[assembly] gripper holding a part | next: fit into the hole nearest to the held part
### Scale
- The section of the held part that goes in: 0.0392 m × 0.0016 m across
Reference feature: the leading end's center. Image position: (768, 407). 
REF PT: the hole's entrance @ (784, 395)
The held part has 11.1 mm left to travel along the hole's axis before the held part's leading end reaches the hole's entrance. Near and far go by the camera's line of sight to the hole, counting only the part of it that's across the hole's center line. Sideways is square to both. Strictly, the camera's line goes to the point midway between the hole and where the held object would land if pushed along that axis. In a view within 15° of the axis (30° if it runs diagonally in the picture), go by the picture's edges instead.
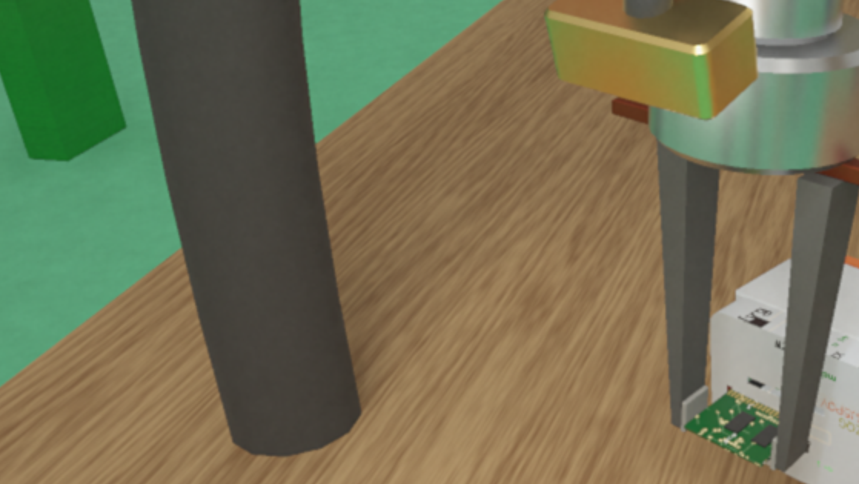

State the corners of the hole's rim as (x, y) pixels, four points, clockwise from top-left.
(747, 376), (824, 410), (824, 416), (747, 382)

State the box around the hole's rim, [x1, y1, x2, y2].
[747, 376, 824, 416]

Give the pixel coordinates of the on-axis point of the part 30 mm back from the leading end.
(723, 444)

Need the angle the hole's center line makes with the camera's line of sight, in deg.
48 deg

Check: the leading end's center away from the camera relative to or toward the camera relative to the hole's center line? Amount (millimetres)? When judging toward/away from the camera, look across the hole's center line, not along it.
away, 0.1 mm

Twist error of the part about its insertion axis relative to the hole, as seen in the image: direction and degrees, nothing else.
clockwise 3°

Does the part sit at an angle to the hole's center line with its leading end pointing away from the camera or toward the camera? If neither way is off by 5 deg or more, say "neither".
neither

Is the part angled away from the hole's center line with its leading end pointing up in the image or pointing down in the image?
up

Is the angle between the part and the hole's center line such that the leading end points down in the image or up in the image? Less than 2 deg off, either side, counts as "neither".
up

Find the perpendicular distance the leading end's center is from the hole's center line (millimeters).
0.1 mm
